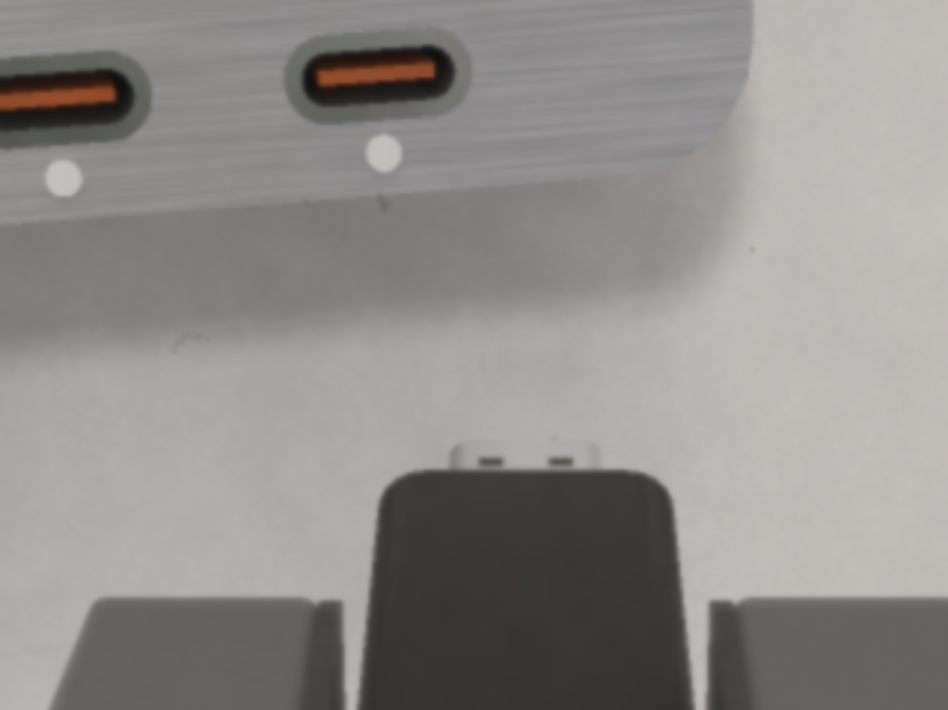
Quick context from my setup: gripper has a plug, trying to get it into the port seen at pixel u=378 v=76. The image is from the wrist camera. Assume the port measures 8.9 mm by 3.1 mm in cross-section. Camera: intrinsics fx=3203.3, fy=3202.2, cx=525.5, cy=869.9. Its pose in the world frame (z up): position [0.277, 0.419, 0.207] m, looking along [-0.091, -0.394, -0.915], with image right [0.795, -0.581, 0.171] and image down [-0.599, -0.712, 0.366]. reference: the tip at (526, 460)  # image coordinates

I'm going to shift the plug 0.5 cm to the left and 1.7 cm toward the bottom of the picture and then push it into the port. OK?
No. That move goes the wrong way. Tilt the plug's back end 10° to the right and 7° toward the top of the picture, pivoting on its tip. Twist it 2° anticlockwise, as seen from its back end. Shift the plug 0.5 cm to the left and 1.7 cm toward the top of the picture. Then push it straight in.

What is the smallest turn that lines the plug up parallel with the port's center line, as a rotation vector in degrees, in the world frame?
[0, 12, 0]

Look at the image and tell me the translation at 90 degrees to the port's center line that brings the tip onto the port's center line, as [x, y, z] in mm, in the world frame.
[6.3, 16.6, 0.0]

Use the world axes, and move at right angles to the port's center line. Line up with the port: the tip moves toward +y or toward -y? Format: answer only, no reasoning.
+y
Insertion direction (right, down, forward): [-0.17, -0.37, 0.91]
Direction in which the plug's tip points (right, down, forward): [0.00, -0.49, 0.87]
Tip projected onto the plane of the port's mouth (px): (462, 368)
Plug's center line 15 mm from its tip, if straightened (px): (578, 537)
